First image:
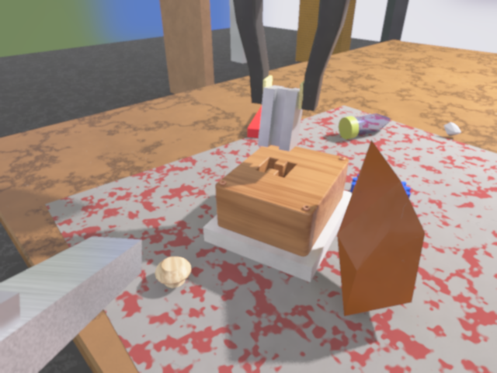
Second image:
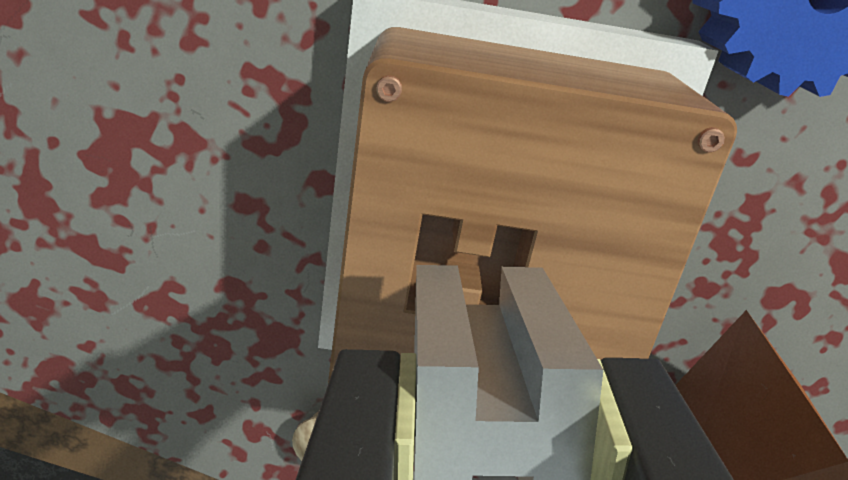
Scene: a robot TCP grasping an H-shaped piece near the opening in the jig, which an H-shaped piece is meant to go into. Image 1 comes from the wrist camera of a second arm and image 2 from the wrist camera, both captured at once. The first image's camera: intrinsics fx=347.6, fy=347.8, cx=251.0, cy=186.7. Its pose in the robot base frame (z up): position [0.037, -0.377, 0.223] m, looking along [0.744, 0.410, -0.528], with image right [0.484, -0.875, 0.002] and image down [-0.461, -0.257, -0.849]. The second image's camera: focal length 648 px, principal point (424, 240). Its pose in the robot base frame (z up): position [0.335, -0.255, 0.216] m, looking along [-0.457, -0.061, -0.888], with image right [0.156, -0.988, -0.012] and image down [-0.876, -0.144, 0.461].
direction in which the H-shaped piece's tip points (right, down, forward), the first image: [-0.09, 0.92, 0.37]

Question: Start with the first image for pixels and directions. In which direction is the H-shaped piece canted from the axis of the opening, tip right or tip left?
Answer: left

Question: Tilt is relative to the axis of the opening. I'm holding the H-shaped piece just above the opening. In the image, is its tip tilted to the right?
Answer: No
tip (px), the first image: (278, 145)
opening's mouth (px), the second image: (468, 272)

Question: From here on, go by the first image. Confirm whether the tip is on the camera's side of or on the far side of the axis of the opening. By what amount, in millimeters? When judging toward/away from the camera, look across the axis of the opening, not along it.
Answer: camera's side, 0.7 mm

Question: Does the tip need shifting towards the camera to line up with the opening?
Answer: no
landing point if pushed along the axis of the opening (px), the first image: (277, 167)

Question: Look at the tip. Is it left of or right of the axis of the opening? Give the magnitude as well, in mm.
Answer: right, 0.5 mm
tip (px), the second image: (476, 324)

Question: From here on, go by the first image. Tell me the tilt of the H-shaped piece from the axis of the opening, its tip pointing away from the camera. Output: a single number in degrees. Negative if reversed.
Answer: -11
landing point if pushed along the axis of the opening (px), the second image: (471, 275)
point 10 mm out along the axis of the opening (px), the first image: (276, 155)
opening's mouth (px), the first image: (276, 166)

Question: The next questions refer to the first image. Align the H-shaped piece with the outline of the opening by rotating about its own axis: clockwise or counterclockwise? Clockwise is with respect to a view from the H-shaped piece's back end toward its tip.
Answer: clockwise
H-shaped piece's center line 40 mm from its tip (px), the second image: (502, 438)
